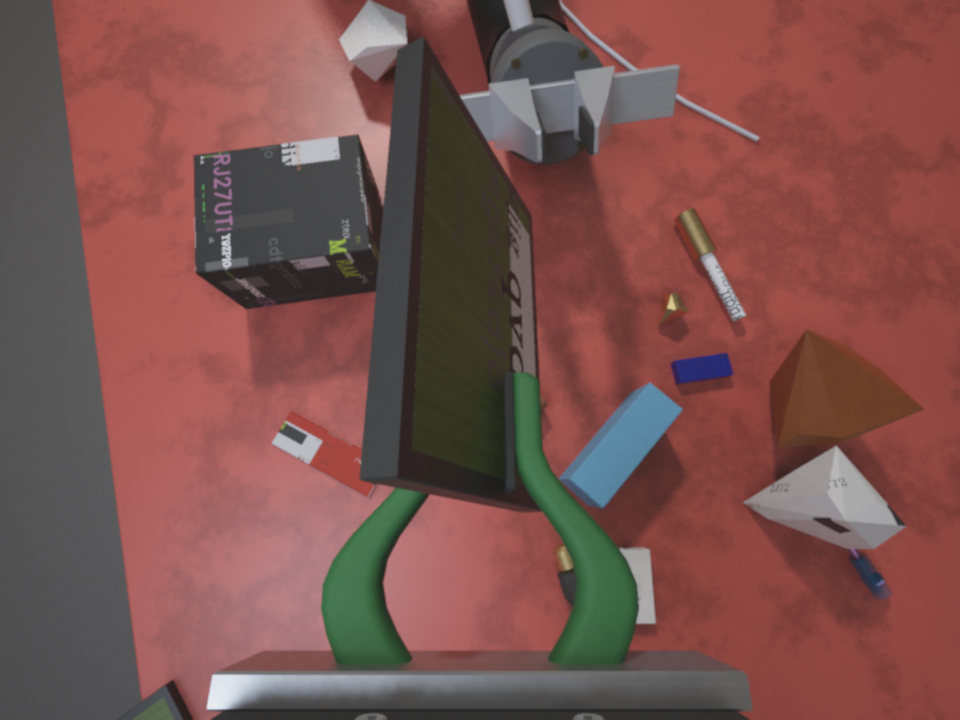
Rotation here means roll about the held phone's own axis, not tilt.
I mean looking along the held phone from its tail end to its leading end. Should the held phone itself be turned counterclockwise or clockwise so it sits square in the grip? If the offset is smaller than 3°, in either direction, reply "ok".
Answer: Clockwise
